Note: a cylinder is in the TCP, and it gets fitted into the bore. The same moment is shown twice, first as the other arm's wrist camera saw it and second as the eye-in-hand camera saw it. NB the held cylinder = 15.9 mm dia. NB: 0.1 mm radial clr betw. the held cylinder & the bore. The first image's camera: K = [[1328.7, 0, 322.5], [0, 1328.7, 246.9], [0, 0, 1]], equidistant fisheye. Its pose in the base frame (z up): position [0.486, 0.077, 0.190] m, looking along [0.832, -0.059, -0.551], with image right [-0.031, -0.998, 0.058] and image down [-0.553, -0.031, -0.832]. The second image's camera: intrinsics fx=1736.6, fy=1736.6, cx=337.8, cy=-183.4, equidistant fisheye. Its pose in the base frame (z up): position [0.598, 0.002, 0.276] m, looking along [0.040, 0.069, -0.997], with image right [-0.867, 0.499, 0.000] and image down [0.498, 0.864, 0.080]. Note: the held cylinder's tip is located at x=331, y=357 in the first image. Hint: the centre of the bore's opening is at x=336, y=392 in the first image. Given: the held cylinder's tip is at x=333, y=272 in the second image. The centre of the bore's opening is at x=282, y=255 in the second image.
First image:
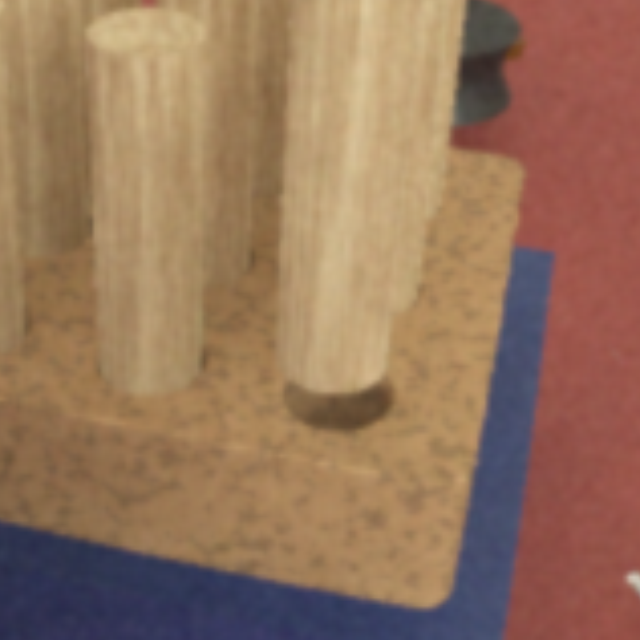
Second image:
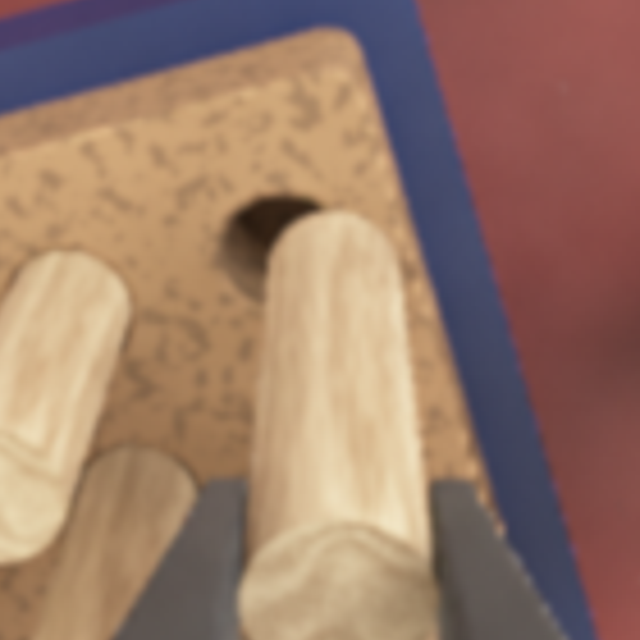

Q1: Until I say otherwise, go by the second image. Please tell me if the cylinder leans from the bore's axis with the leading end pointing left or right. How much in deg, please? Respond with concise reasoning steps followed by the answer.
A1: Leading end at x=333, y=272
50 mm back along its center line: x=336, y=444
If it were straight, that would be at x=332, y=444
The difference has a component of 4.2 px right
At about 10.45 px/mm, that's 4.2 / 10.45 = 0.4 mm
Its tail end leans asin(0.4 / 50) = 0° that way
=> 0°
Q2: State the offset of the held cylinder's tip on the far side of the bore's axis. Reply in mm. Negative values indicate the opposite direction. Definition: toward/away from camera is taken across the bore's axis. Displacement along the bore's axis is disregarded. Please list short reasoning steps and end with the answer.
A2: The second image: leading end at x=333, y=272, bore at x=282, y=255
The first image: leading end at x=331, y=357, bore at x=336, y=392
Let g be the gap along the axis, d the offset away from the second image's camera, and s the offset to the right in the second image
s ≈ 6.6 mm
In the second image it looks 1.6 mm out along the axis: 0.33 g + 0.94 d - 0.04 s = 1.6
In the first image it looks 4.8 mm out along the axis: 0.77 g + 0.3 d - 0.57 s = 4.8
Solving: g = 12.0 mm, d = -2.2 mm
=> -2.2
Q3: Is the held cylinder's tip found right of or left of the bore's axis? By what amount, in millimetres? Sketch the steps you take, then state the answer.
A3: Leading end at x=333, y=272, bore at x=282, y=255
Gap along the axis ≈ 12.0 mm
Pushed straight in, it lands at x=333, y=242
Its miss has a component of 51.0 px right
Scale that way ≈ 7.7 px/mm
Offset = 51.0 / 7.7 = 6.6 mm
=> right, 6.6 mm
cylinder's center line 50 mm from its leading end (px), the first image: x=355, y=36
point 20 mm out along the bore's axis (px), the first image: x=345, y=284
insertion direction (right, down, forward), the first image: [-0.06, 0.83, 0.55]
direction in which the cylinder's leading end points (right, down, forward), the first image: [-0.05, 0.83, 0.56]
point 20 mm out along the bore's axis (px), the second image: x=276, y=309
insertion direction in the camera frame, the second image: [0.00, -0.08, 1.00]
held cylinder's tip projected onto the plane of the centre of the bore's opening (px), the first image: x=326, y=421
